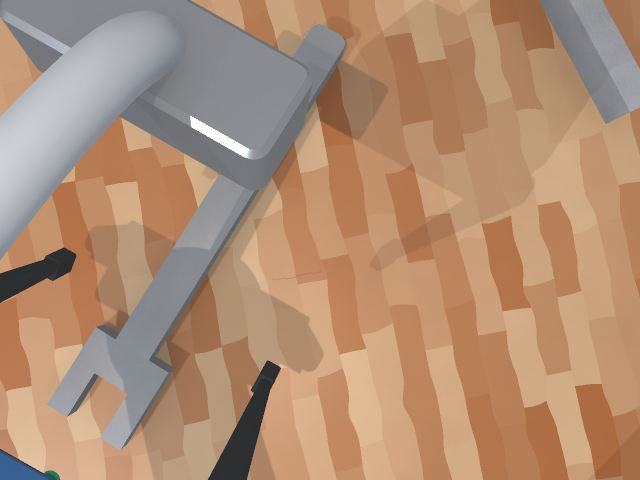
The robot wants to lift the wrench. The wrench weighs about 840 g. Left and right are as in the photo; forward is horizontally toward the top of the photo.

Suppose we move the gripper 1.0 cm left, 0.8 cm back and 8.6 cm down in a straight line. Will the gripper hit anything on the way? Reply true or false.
true
